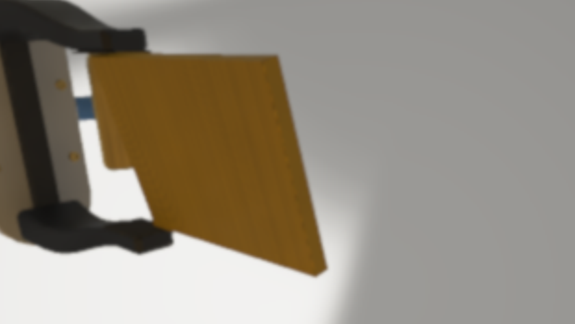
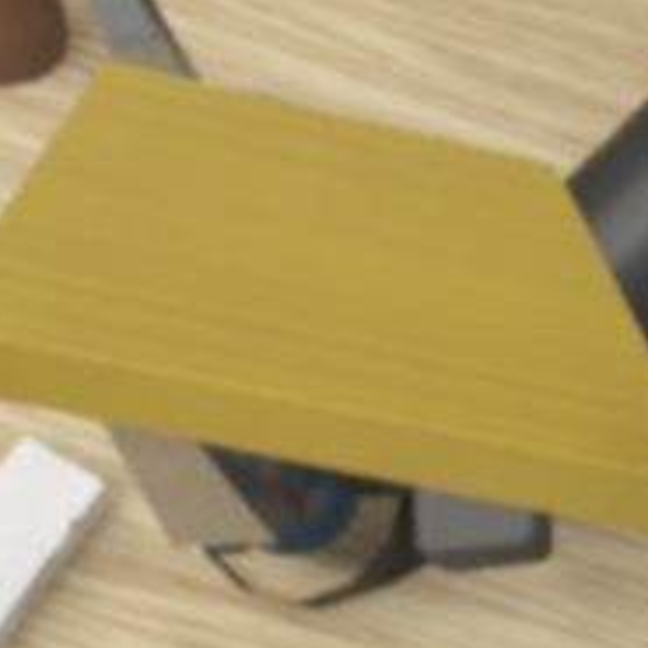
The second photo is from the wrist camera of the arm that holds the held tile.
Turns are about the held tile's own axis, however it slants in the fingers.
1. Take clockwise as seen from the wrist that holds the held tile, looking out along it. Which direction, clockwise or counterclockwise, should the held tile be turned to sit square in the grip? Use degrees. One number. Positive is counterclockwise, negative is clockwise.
+13
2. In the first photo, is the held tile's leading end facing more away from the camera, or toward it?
Toward
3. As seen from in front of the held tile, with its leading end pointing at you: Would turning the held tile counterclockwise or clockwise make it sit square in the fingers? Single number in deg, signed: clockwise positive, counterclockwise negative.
+13
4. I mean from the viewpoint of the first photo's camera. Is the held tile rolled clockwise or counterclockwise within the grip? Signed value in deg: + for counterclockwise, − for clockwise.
+13
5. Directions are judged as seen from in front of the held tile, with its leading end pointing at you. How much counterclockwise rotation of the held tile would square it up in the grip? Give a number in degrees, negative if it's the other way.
-13
